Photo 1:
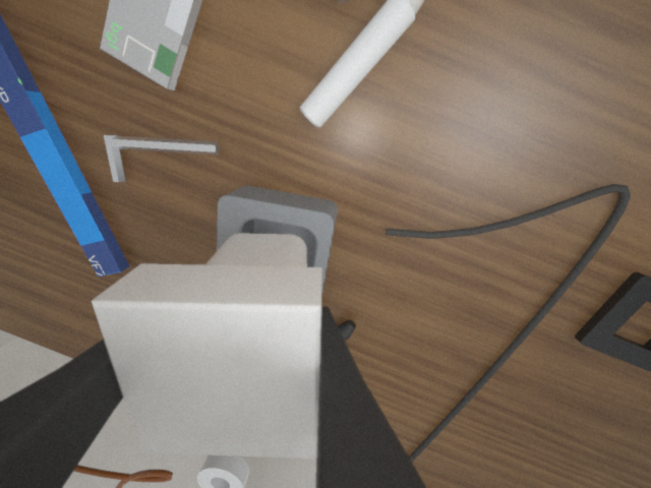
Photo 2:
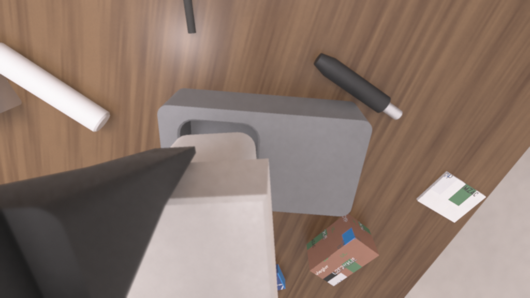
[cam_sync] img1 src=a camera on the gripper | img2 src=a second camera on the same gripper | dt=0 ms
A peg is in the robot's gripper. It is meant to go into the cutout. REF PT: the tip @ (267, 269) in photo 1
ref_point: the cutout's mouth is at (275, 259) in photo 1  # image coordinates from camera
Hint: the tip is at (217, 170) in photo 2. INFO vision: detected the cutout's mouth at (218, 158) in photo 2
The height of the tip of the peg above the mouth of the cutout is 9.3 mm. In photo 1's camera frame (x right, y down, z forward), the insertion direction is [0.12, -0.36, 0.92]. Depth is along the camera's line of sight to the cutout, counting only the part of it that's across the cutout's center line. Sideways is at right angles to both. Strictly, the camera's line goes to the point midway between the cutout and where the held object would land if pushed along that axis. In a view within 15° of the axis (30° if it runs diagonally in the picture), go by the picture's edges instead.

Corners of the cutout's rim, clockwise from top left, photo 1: (241, 217), (317, 231), (307, 298), (237, 284)
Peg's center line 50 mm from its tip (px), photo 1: (236, 345)
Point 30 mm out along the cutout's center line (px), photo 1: (255, 290)
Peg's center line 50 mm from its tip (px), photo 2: (188, 245)
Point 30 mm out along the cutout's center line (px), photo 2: (205, 196)
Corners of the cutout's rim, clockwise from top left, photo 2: (178, 119), (258, 126), (254, 191), (183, 186)
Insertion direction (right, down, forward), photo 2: [0.03, -0.47, 0.88]
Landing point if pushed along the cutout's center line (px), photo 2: (221, 160)
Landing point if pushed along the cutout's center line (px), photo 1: (273, 261)
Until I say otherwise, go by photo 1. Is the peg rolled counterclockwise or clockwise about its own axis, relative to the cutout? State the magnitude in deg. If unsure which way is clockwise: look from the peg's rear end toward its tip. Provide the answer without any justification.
Counterclockwise, 8 degrees
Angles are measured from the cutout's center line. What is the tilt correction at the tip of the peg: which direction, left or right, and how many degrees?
Right, 6°
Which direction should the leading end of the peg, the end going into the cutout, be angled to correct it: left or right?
right
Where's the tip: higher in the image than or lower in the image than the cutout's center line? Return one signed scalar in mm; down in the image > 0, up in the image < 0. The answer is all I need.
1.1
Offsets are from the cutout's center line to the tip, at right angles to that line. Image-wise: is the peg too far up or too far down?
Too far down
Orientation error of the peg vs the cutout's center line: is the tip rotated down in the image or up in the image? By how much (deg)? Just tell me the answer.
Up, 1 degree
